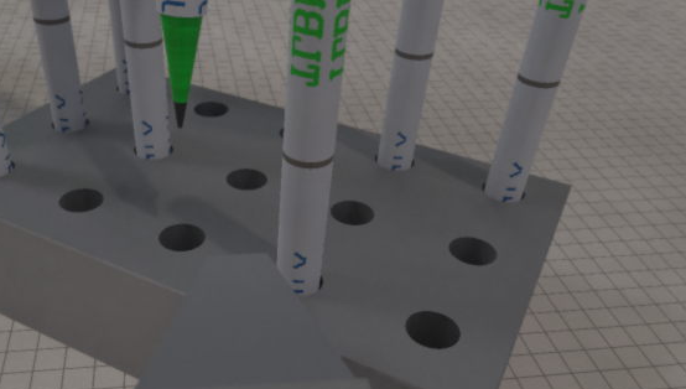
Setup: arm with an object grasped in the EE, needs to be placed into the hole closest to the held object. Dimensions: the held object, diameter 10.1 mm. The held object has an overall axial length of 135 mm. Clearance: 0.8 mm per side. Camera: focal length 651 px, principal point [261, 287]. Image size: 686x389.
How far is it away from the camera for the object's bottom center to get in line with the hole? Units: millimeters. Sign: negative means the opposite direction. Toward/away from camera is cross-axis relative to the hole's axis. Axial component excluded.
0.3
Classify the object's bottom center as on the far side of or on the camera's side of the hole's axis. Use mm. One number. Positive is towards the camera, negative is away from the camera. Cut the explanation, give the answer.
0.3
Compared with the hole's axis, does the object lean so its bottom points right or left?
Left
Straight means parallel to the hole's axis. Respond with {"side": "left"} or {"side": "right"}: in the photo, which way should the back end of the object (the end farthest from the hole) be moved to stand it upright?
{"side": "left"}
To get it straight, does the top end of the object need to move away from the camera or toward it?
Toward
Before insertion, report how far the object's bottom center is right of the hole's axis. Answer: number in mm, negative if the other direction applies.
1.1
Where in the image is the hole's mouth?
[182, 237]
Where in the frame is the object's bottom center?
[180, 127]
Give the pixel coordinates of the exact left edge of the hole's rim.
[158, 238]
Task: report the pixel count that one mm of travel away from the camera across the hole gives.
2.4
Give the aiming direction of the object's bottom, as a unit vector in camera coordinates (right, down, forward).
[-0.08, 0.82, 0.56]
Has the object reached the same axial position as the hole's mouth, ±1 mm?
No
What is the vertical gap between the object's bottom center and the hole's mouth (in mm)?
29.8 mm
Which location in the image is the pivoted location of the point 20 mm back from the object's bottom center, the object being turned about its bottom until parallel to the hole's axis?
[174, 35]
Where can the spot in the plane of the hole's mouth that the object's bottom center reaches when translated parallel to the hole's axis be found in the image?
[186, 237]
